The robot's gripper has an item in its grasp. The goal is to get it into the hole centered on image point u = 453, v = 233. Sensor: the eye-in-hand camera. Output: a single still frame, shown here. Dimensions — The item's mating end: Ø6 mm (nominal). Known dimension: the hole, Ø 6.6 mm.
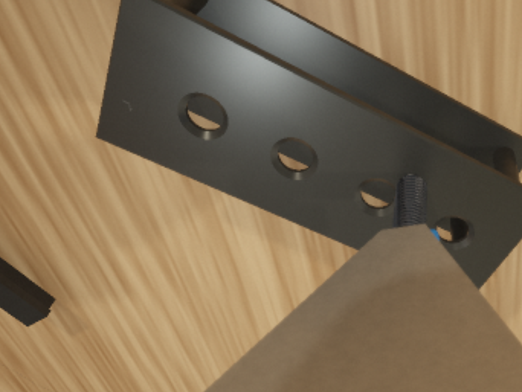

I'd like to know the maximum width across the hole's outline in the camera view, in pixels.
32
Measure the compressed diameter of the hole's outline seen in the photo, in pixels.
26
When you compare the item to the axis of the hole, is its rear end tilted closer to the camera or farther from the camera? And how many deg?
0°
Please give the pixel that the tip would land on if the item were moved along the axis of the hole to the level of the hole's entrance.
(411, 186)
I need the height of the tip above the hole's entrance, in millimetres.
0.1
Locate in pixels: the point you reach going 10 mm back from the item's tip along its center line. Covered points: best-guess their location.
(409, 216)
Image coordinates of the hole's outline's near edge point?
(453, 219)
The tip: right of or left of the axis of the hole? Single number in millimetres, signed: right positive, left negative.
-8.3
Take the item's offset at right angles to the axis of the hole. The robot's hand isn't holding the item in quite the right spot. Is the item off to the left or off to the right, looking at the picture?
It's off to the left.
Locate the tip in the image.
(411, 186)
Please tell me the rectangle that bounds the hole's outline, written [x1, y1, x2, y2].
[436, 220, 469, 246]
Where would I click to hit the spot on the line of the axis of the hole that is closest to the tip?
(453, 233)
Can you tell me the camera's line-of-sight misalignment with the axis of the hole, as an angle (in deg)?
36
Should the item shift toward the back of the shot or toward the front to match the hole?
Toward the back
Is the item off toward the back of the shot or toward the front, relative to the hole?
Toward the front
